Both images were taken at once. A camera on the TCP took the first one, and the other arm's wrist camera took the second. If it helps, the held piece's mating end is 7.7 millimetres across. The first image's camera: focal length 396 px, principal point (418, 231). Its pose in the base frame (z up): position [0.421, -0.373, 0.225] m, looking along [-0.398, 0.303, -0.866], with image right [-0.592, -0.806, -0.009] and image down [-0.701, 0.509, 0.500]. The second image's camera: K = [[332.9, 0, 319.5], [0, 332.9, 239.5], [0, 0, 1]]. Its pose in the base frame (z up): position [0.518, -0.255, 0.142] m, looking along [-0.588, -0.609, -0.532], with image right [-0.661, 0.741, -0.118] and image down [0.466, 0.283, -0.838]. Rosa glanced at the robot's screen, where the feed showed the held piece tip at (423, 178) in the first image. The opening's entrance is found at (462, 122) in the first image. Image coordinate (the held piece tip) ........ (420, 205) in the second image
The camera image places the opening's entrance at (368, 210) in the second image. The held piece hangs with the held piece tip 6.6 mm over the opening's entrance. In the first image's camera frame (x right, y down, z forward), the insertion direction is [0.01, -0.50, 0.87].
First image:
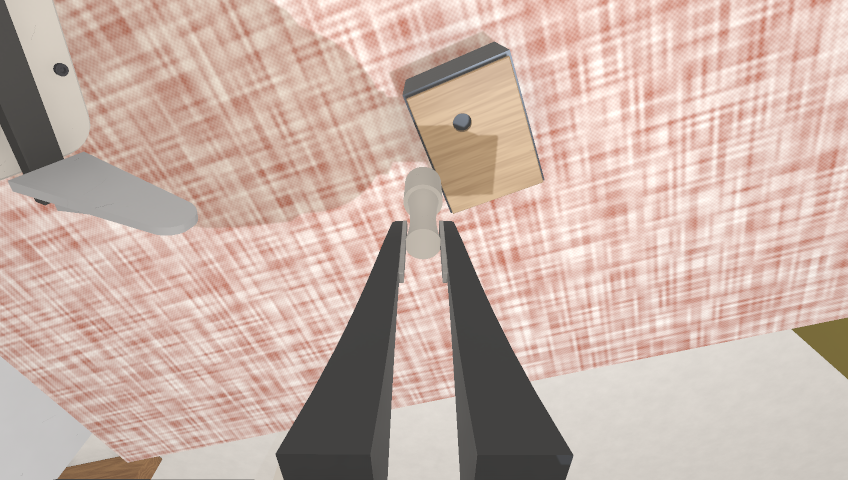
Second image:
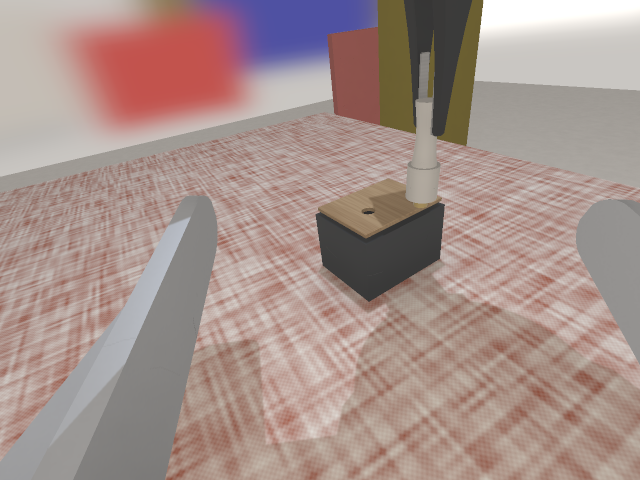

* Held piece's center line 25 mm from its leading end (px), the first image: (423, 204)

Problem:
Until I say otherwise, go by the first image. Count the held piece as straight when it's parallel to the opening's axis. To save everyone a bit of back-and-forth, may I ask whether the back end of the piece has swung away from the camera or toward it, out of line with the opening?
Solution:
Away

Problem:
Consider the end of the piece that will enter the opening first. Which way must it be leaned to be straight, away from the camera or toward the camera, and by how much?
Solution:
Away from the camera, 2°
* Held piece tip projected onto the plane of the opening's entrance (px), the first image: (423, 173)

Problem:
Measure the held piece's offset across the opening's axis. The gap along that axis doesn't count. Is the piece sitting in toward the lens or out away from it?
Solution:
out

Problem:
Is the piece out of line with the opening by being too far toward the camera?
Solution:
No
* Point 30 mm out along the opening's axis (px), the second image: (366, 162)
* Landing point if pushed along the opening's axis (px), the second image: (419, 215)
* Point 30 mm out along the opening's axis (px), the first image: (469, 143)
